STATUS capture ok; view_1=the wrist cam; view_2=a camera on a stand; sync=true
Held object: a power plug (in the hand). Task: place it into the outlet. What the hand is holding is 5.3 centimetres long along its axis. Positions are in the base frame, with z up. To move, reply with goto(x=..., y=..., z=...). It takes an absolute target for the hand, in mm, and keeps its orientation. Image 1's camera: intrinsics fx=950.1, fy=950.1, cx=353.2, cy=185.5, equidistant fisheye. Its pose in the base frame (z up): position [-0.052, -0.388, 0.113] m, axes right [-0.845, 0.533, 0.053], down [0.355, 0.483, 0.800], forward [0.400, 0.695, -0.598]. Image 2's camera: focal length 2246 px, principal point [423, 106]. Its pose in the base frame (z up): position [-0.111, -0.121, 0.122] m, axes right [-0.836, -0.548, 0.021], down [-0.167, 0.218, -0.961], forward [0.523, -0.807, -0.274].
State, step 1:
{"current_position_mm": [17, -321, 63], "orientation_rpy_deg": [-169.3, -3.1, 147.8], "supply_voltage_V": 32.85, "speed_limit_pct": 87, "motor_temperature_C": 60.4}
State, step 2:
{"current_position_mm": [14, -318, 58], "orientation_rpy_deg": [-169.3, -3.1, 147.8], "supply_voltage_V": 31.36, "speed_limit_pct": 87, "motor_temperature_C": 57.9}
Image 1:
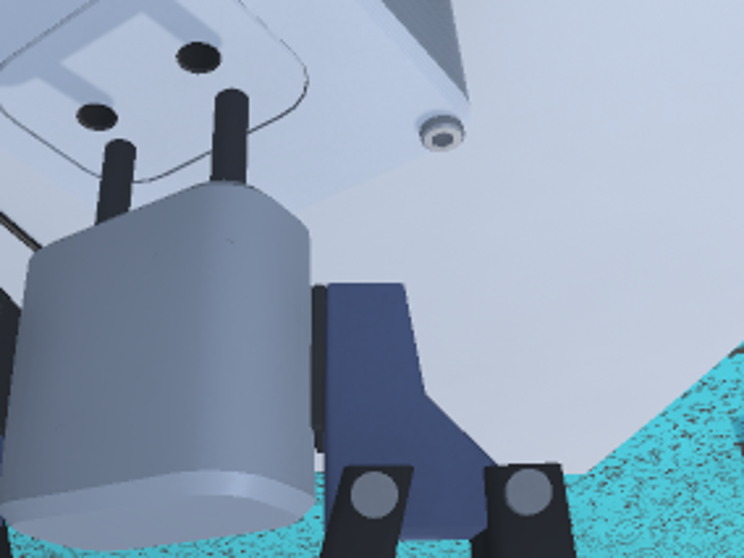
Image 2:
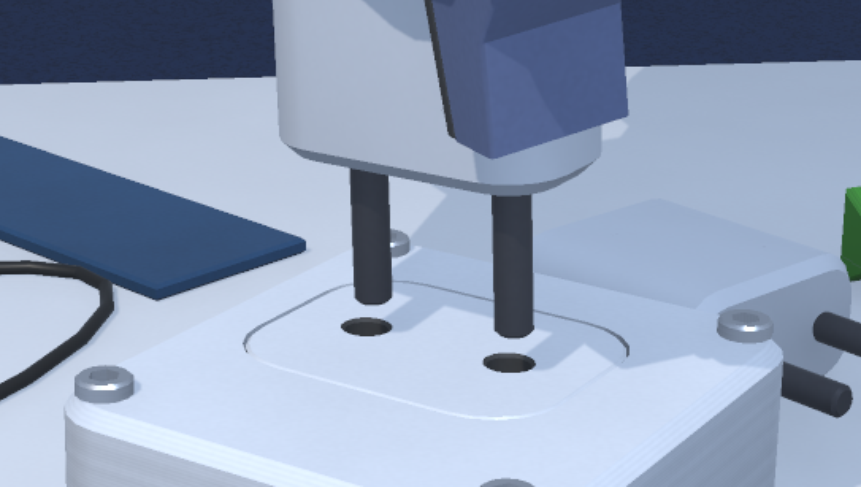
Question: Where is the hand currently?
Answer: [14, -318, 58]
